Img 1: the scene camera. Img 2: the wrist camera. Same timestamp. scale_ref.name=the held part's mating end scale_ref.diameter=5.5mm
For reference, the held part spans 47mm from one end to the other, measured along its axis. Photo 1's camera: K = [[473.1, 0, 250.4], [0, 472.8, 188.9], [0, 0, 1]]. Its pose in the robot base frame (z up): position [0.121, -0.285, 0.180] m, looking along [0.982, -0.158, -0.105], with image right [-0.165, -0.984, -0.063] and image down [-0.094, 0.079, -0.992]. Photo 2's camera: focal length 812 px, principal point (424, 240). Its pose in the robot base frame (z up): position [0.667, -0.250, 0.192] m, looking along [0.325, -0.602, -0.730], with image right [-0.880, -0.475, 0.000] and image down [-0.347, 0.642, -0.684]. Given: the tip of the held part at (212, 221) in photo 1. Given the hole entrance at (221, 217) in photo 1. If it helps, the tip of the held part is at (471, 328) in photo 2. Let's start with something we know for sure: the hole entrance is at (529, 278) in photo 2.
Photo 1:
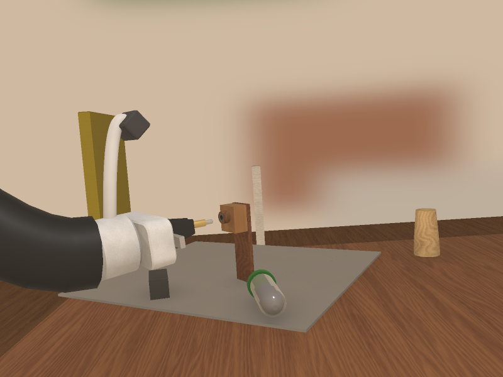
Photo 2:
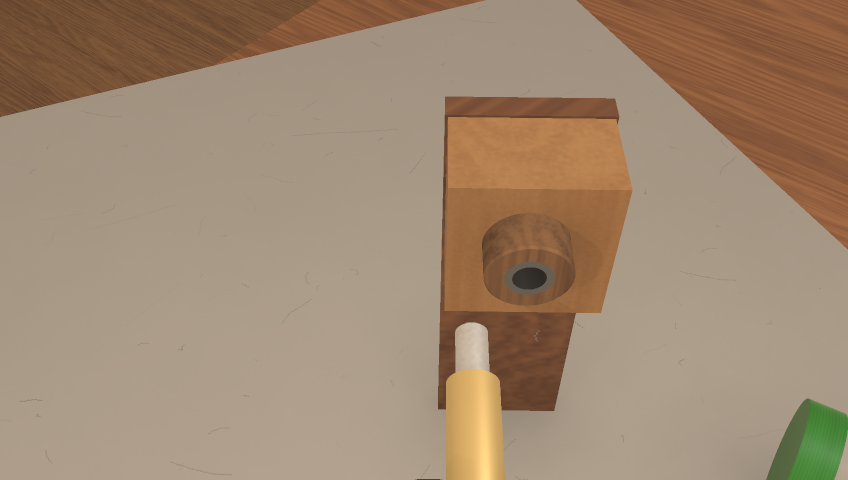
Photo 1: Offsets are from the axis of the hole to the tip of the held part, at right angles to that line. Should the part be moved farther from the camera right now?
No

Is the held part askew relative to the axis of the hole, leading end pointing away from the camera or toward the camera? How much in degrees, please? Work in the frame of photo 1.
0°

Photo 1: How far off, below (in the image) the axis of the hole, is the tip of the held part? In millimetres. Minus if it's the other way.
2.5
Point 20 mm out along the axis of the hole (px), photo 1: (207, 220)
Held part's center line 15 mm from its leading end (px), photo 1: (201, 223)
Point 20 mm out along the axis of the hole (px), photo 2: (538, 377)
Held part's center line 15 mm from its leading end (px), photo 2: (473, 406)
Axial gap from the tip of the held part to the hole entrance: 7.5 mm
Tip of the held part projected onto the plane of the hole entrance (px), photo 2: (470, 294)
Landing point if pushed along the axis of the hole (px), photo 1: (217, 220)
